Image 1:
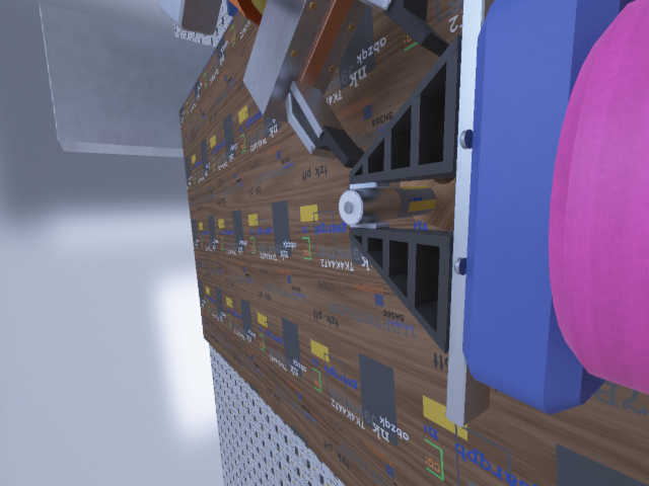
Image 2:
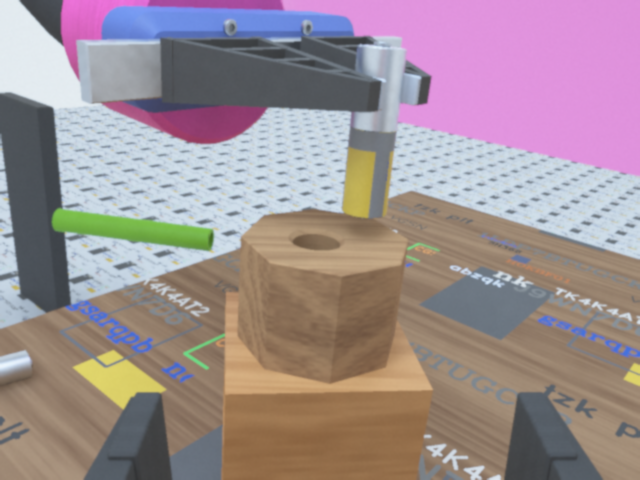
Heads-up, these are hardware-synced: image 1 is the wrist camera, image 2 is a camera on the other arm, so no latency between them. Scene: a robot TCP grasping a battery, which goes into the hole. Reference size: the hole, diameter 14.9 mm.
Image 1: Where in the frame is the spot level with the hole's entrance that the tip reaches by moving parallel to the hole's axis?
(432, 199)

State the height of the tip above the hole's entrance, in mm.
7.5 mm

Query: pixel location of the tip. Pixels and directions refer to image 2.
(363, 212)

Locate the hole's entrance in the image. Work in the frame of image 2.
(316, 239)

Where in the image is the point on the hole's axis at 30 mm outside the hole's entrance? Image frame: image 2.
(325, 143)

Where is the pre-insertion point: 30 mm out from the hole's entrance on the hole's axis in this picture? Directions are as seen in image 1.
(402, 166)

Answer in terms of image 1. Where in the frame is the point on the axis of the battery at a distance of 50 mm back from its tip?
(349, 207)

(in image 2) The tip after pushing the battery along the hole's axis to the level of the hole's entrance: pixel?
(361, 234)

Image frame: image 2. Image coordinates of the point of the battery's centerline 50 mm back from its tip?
(382, 46)

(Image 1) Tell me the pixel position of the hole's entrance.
(442, 169)

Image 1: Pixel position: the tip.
(423, 200)

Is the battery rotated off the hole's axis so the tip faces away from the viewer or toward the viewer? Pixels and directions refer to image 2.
Toward

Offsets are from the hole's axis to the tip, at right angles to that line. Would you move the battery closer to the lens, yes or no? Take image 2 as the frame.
Yes

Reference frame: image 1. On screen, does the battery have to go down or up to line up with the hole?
Up
